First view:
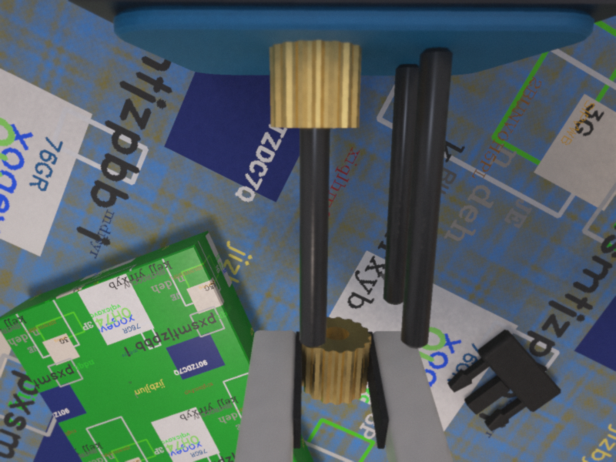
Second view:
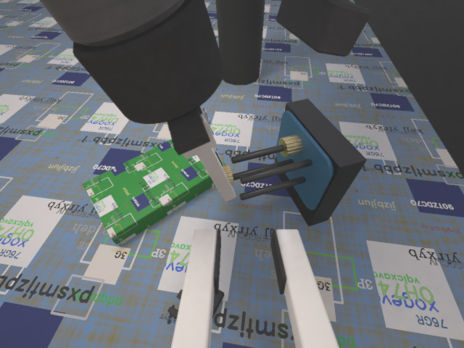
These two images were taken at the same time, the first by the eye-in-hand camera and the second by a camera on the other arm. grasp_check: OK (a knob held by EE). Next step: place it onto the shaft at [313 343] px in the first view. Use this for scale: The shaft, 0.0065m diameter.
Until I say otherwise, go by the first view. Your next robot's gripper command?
Move the knob 5.9 mm left and 10.8 mm towards the camera. Then push it straight on.
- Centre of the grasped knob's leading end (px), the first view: (336, 333)
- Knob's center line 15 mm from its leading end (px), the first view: (333, 381)
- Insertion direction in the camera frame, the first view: [0.00, -0.97, -0.25]
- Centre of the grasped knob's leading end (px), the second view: (230, 174)
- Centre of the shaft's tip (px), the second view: (231, 160)
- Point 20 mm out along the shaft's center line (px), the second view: (209, 166)
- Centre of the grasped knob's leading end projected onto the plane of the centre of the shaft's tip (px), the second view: (233, 173)
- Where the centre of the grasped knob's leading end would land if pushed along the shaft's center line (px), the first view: (336, 323)
